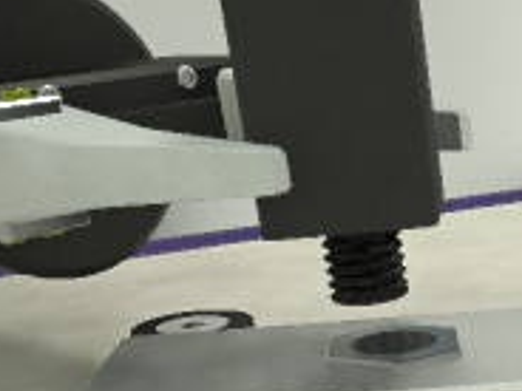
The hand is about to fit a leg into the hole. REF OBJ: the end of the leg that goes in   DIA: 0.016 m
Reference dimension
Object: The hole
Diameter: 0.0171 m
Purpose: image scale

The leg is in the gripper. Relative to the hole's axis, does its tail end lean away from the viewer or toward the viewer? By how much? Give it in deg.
0°

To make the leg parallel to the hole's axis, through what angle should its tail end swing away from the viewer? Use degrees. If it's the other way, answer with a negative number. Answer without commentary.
0

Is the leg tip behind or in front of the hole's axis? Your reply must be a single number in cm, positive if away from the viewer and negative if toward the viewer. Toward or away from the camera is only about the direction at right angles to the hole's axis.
0.82

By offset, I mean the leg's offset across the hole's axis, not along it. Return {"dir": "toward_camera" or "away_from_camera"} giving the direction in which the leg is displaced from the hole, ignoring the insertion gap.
{"dir": "away_from_camera"}

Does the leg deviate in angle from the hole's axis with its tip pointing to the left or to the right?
right
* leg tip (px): (370, 296)
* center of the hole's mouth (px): (393, 342)
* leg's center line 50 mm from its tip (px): (328, 20)
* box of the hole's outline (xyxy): [350, 330, 437, 354]
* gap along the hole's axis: 0.73 cm
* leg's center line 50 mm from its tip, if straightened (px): (338, 19)
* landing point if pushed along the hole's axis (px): (374, 332)
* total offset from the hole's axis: 0.90 cm
